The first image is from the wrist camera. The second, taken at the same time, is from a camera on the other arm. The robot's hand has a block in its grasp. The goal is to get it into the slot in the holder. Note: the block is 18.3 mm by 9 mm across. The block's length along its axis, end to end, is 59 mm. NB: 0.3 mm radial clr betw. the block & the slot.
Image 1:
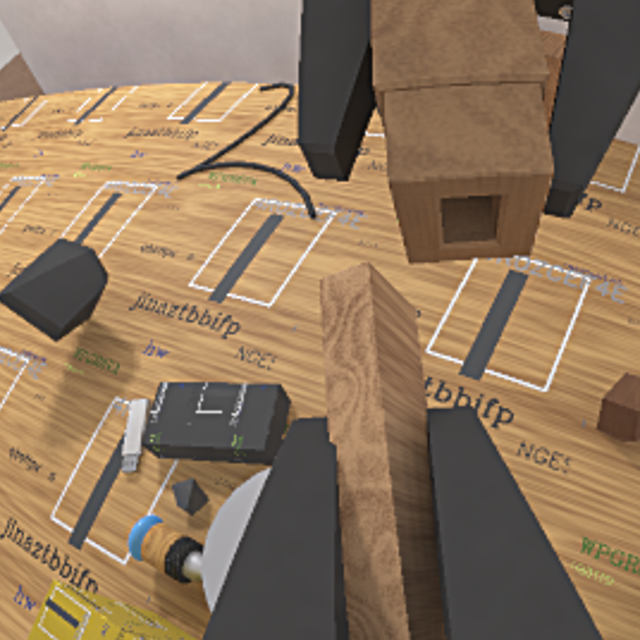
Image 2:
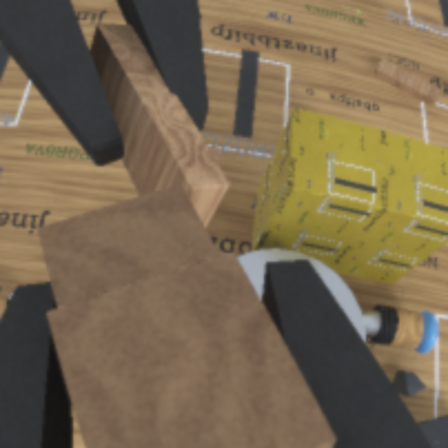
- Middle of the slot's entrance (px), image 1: [470, 224]
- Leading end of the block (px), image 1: [369, 292]
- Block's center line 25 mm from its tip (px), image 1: [383, 430]
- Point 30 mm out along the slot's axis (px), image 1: [486, 395]
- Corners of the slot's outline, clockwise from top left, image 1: [440, 201], [502, 197], [496, 244], [444, 248]
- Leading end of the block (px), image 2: [196, 216]
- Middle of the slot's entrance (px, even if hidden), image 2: [123, 270]
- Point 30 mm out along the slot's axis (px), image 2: [86, 173]
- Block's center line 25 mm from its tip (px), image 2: [151, 134]
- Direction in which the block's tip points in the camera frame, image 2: [0.43, 0.86, -0.28]
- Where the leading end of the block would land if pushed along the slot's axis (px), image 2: [215, 250]
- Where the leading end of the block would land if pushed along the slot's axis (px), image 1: [367, 240]
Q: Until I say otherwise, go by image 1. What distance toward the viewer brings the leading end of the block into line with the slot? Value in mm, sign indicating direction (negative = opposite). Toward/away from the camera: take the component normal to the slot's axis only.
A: +3.5
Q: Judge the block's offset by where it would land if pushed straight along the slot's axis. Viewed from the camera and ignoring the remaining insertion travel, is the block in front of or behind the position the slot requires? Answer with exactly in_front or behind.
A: behind
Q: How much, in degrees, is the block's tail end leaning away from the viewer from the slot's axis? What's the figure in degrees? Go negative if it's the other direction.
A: -11
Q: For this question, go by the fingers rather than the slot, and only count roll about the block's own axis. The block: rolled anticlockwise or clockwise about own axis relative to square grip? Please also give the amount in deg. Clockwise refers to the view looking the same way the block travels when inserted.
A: 23 deg anticlockwise
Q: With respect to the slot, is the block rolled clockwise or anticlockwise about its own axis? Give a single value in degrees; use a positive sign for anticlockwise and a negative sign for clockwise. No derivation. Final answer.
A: +18
